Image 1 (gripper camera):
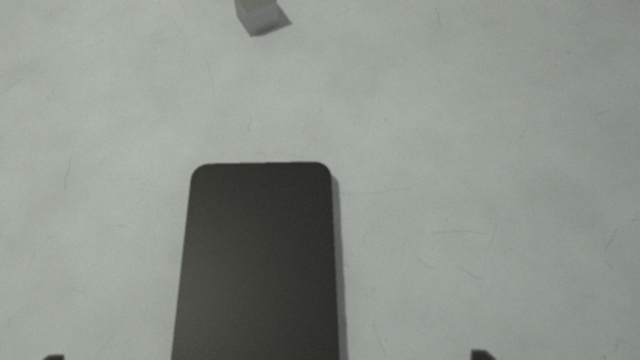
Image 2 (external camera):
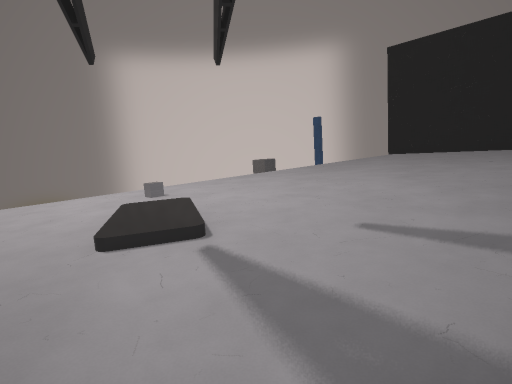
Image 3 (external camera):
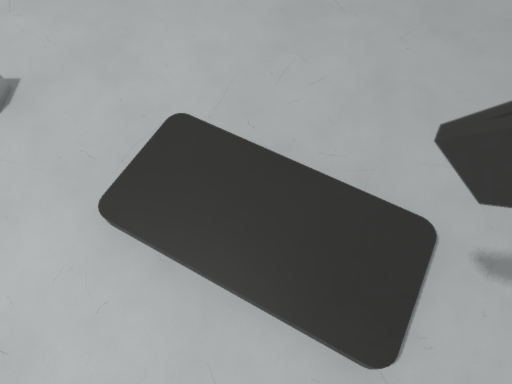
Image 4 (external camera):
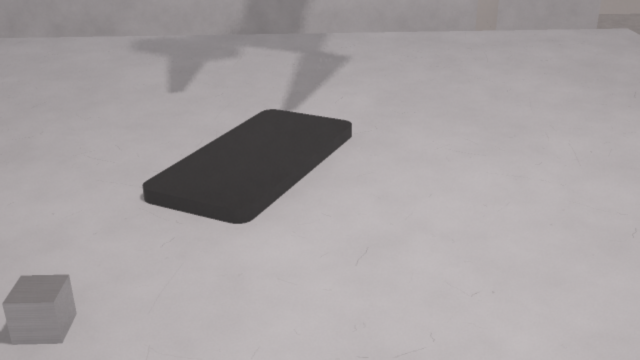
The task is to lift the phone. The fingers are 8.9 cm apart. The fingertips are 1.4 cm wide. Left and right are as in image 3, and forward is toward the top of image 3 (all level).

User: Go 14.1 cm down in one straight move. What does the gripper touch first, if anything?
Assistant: The phone
